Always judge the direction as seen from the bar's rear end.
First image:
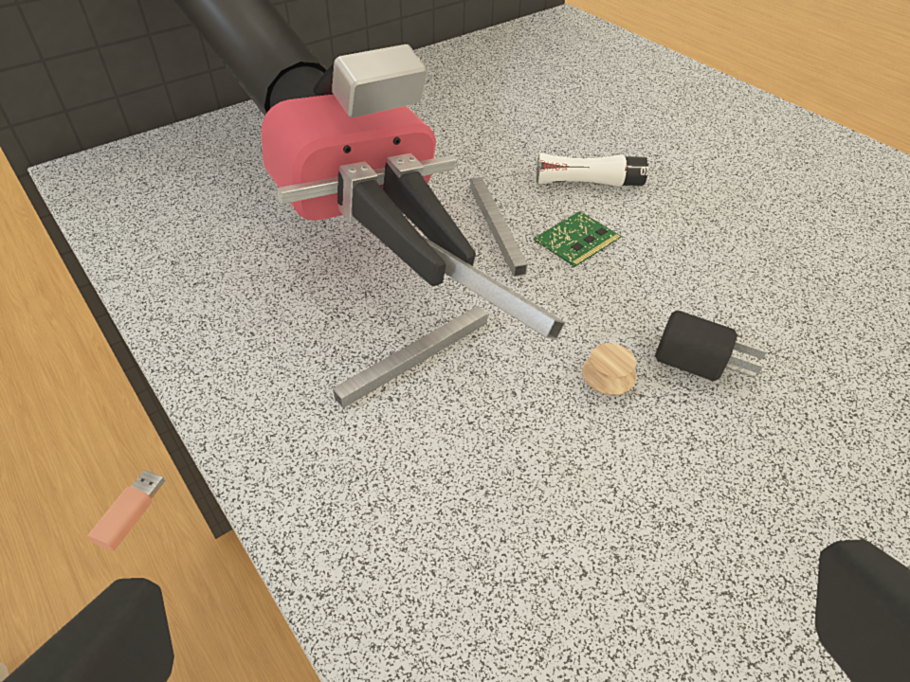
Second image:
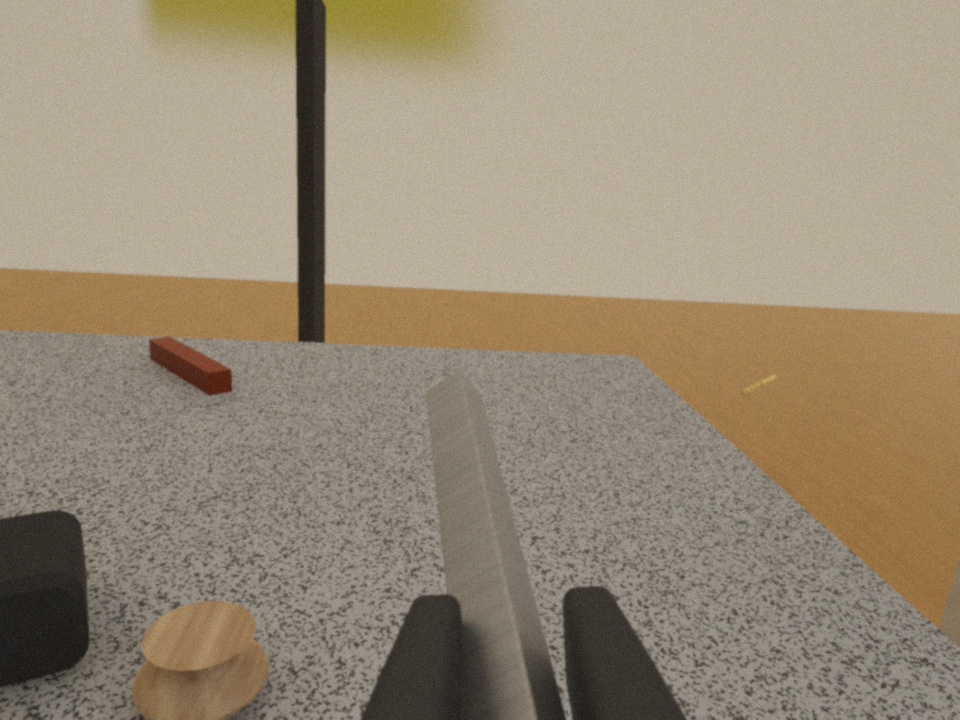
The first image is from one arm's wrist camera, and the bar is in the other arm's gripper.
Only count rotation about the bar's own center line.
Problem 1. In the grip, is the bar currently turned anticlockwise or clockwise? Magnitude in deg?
29° anticlockwise

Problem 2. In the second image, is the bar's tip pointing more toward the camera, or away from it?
away
